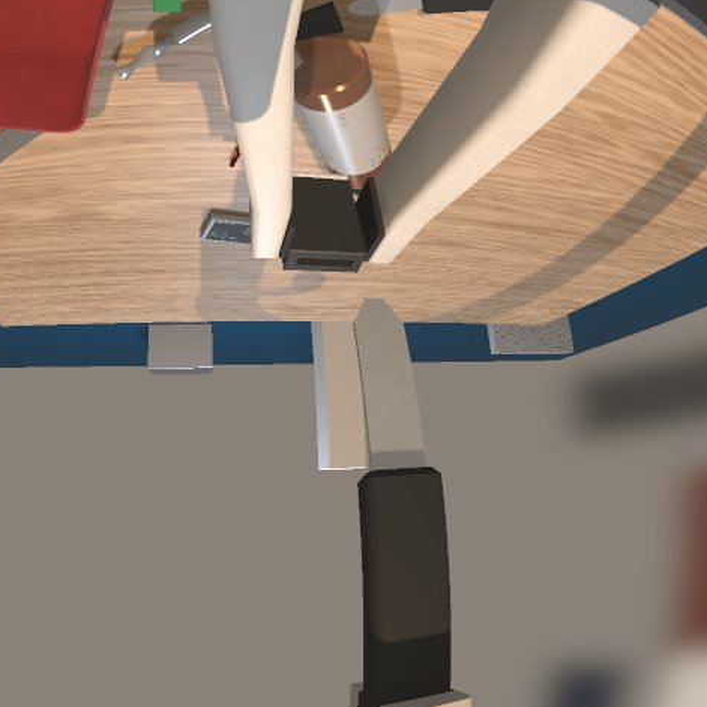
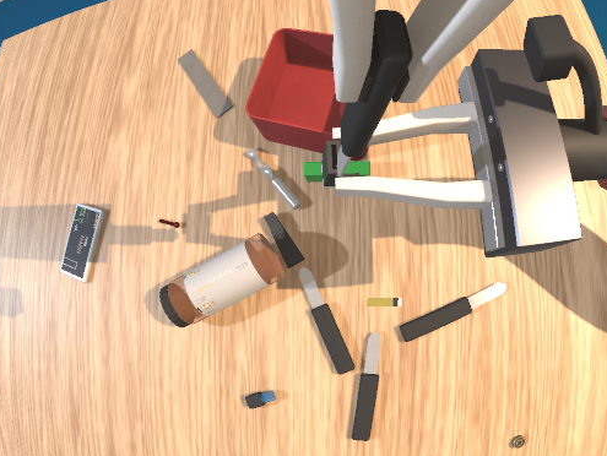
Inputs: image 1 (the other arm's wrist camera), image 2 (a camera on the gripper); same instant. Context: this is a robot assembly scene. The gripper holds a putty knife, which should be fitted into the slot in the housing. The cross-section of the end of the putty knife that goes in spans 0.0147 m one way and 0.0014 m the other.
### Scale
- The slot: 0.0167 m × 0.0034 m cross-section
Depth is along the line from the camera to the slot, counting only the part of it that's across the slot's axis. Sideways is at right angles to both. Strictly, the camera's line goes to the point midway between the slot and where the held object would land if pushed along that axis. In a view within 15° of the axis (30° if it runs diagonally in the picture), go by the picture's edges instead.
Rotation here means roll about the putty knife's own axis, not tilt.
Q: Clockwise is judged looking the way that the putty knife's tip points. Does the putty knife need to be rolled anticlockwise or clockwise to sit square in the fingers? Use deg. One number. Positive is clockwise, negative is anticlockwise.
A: 0
